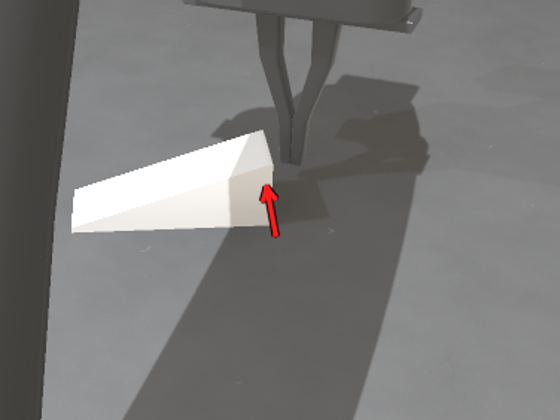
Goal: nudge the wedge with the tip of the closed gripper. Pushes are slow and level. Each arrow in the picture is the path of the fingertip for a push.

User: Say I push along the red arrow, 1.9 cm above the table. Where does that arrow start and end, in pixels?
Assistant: From [275, 235] to [266, 187]

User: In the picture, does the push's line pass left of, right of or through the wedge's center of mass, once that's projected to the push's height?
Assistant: Right of it

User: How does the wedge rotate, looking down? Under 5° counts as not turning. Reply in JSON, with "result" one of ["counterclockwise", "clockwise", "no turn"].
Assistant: {"result": "counterclockwise"}
